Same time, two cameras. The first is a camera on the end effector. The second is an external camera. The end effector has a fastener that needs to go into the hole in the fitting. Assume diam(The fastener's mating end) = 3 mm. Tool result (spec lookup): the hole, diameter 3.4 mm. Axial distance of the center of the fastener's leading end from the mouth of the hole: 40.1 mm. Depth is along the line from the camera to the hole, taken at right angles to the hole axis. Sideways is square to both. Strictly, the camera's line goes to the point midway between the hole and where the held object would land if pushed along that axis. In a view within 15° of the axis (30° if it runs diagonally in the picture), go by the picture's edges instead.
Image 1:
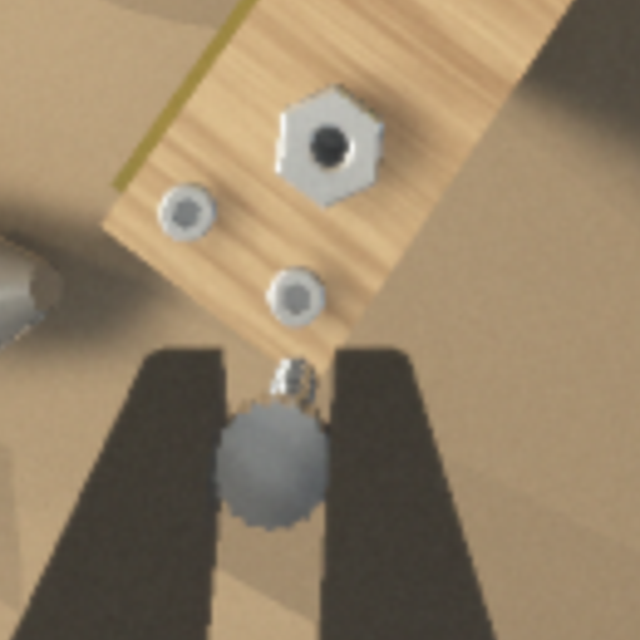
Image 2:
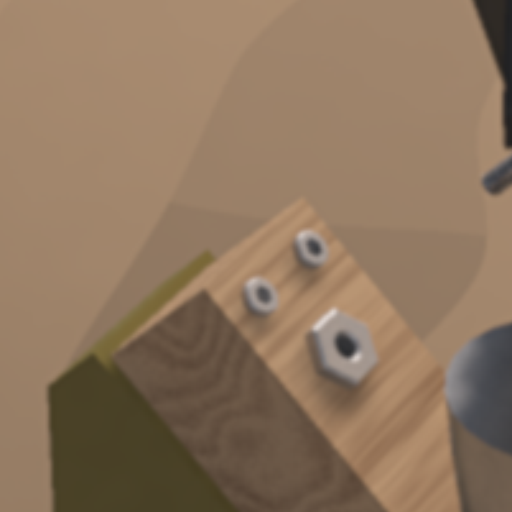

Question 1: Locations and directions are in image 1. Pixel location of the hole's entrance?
(329, 148)
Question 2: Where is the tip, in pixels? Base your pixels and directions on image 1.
(296, 378)
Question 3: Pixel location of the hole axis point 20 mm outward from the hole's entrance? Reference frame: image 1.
(316, 190)
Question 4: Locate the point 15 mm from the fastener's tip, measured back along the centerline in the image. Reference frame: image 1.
(277, 450)
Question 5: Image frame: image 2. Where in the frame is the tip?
(491, 185)
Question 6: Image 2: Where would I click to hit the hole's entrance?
(347, 345)
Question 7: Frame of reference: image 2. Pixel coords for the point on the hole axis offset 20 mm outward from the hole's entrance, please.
(444, 281)
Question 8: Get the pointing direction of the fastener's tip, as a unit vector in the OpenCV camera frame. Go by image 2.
[-0.58, 0.40, 0.71]
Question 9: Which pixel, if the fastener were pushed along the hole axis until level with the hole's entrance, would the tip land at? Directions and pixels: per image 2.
(291, 321)
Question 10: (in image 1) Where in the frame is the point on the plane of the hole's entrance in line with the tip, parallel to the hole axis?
(327, 252)
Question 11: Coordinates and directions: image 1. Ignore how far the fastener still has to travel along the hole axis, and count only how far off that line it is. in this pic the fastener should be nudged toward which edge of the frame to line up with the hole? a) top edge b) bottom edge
a
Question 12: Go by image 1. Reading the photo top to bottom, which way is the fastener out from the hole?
Toward the bottom
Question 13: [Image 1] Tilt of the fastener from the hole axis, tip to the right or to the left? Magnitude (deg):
Right, 0.6°
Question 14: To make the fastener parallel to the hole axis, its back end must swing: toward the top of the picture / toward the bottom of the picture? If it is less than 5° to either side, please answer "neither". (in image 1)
neither
